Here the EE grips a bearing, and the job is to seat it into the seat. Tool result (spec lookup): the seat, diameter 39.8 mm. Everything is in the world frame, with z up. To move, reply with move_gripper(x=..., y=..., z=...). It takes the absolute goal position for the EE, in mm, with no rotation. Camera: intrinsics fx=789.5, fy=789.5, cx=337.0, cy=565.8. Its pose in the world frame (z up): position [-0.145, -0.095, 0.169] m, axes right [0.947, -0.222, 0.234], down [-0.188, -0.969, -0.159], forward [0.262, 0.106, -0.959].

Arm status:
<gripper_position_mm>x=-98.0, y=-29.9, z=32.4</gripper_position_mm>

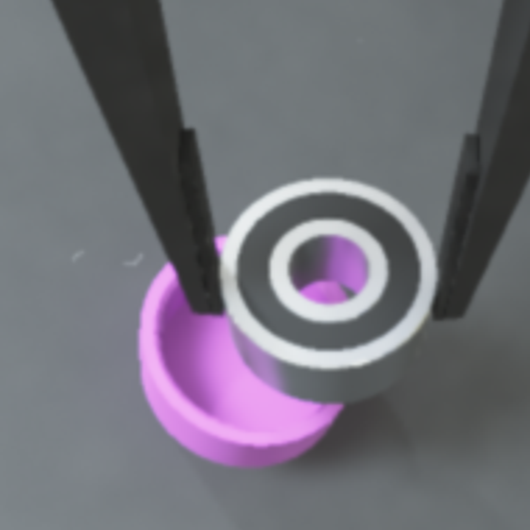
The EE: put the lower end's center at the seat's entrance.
move_gripper(x=-109.7, y=-25.9, z=16.1)
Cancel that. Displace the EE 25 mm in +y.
move_gripper(x=-98.0, y=-4.9, z=32.4)
